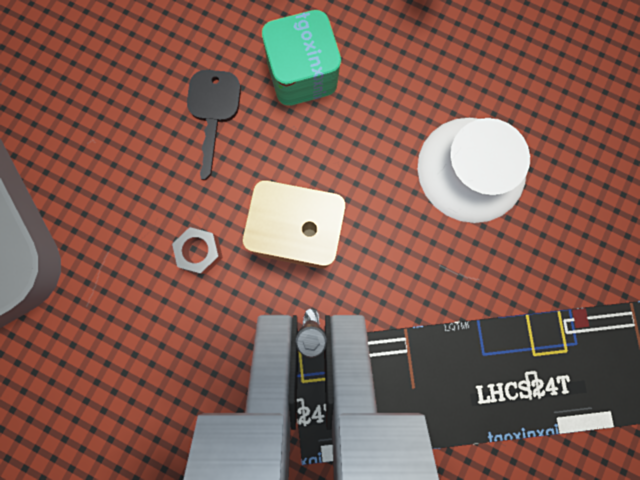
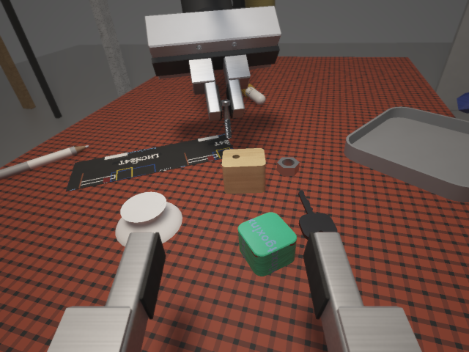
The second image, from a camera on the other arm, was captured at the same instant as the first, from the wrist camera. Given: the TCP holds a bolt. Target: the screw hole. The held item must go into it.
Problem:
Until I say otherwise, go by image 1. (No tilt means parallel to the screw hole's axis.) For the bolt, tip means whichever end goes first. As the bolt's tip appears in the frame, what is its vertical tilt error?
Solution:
Tip tilted up
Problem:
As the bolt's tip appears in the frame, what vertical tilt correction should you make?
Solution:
Tip tilted down
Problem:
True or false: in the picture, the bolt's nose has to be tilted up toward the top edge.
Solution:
False
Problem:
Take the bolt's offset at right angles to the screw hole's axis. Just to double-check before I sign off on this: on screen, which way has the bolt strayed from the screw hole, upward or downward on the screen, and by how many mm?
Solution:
Downward, 35 mm
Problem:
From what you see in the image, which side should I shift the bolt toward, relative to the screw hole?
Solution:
The left
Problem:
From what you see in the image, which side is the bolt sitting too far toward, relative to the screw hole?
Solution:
The right
